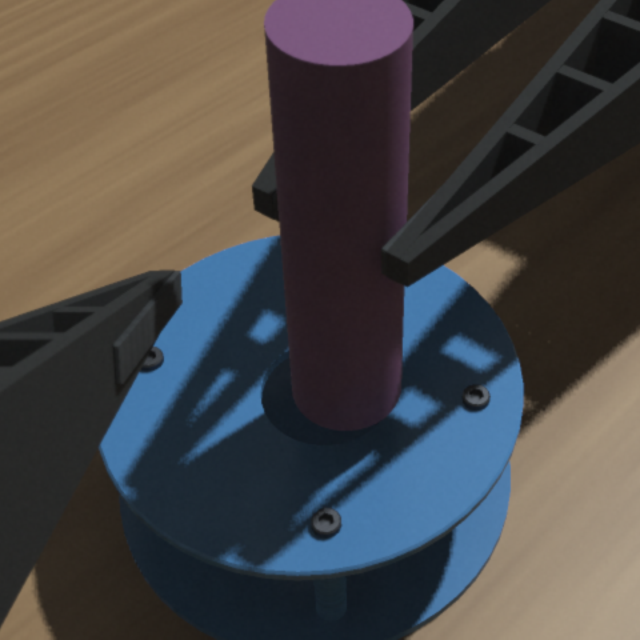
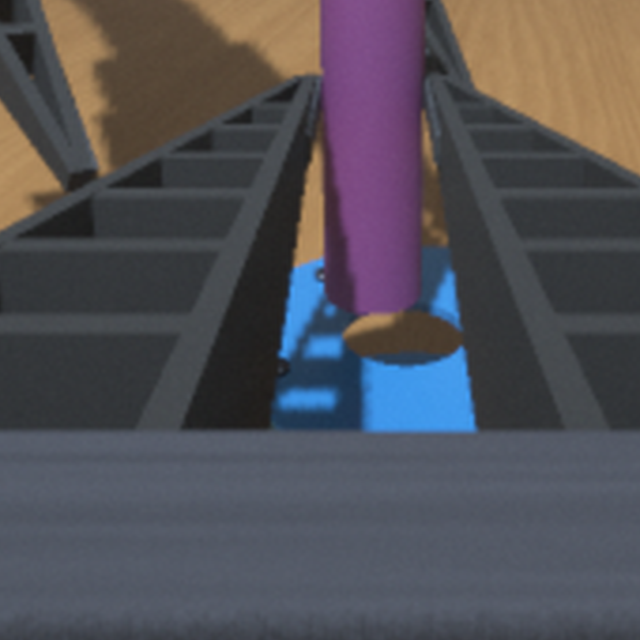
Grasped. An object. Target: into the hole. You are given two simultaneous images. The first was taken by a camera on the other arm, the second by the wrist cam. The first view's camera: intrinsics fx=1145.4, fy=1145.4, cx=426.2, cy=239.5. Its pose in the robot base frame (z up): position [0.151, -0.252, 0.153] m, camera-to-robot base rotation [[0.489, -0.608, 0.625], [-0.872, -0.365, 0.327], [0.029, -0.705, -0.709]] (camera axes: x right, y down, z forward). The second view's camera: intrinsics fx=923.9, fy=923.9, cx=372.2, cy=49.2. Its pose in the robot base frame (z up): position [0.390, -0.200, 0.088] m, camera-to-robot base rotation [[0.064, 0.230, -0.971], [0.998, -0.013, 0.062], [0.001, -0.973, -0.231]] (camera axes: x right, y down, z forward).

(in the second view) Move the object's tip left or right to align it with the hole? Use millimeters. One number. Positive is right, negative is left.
5.5
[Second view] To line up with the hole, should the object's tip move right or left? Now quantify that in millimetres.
right, 5.5 mm
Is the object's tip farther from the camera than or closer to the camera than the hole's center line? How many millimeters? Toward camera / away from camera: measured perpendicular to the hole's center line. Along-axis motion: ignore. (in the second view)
farther, 1.7 mm
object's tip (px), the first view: (346, 385)
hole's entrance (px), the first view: (327, 390)
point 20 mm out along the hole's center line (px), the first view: (322, 308)
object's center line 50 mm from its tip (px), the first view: (341, 138)
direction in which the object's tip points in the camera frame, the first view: [-0.04, 0.71, 0.71]
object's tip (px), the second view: (372, 289)
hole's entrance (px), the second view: (403, 331)
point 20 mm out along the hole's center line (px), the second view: (405, 225)
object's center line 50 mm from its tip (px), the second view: (372, 8)
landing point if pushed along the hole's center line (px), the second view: (372, 326)
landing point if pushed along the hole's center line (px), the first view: (347, 412)
